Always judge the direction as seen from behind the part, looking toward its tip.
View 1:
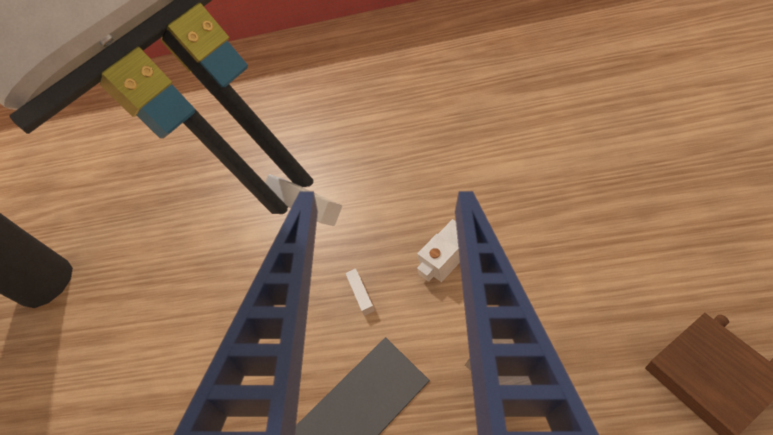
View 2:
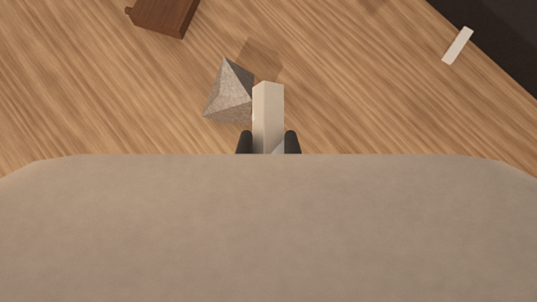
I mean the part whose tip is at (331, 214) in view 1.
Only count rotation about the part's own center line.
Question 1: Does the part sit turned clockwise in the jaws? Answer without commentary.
yes
